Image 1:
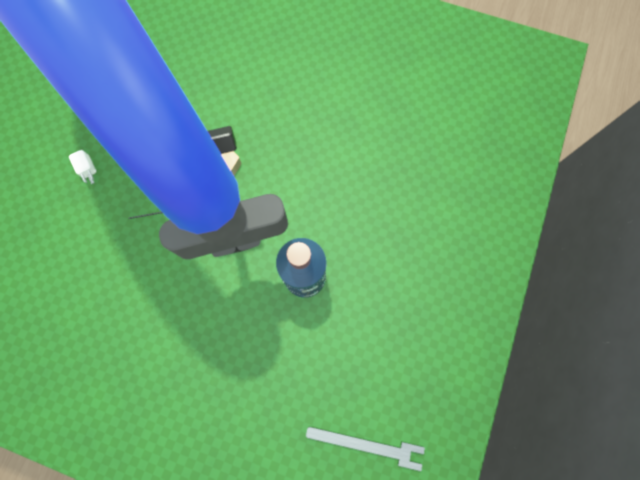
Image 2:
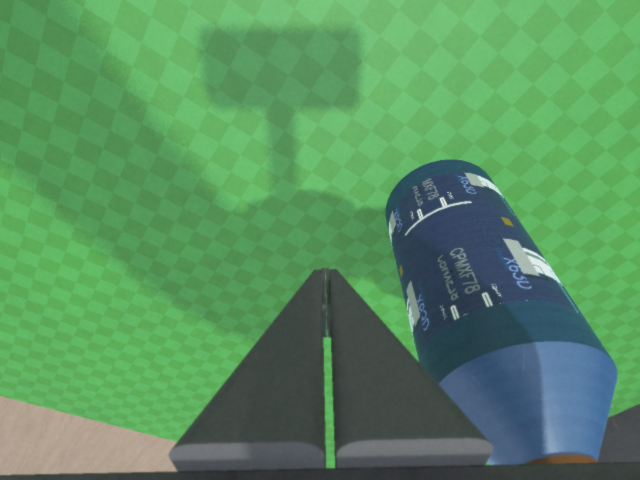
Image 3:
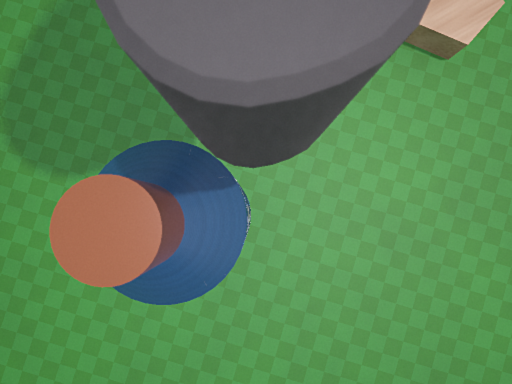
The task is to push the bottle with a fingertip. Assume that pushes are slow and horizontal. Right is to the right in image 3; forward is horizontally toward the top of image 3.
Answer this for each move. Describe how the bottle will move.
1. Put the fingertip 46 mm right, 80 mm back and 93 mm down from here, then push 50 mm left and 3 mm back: It slides along, and stays upright.
